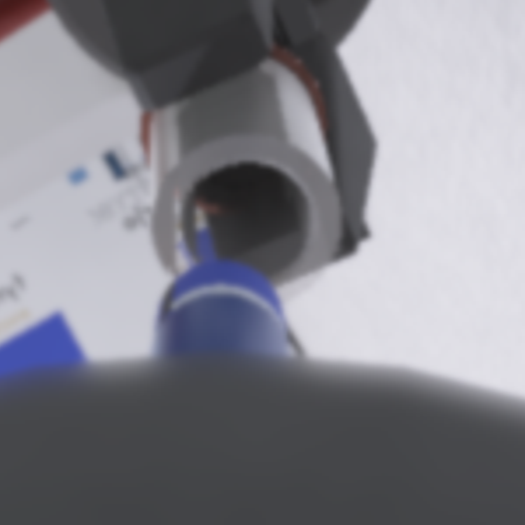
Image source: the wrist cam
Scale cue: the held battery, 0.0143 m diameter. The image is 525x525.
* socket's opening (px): (246, 224)
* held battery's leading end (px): (220, 322)
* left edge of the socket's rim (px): (180, 232)
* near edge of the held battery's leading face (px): (213, 260)
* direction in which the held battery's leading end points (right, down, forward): [0.00, -0.20, 0.98]
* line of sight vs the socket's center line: 22°
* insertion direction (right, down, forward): [-0.04, -0.39, 0.92]
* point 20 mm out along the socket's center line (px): (256, 296)
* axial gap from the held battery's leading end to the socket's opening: 11.2 mm
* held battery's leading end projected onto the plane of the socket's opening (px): (216, 281)
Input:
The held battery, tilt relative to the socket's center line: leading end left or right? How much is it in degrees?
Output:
1° right
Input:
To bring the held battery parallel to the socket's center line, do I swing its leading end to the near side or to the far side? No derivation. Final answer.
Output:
near side
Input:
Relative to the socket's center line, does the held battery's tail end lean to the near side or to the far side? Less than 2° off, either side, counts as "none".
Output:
near side
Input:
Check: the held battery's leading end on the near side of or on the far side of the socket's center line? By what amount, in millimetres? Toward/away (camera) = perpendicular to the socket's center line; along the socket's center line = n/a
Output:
6.7 mm to the far side
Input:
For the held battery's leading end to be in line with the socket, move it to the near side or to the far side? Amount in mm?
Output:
6.7 mm to the near side
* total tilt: 11°
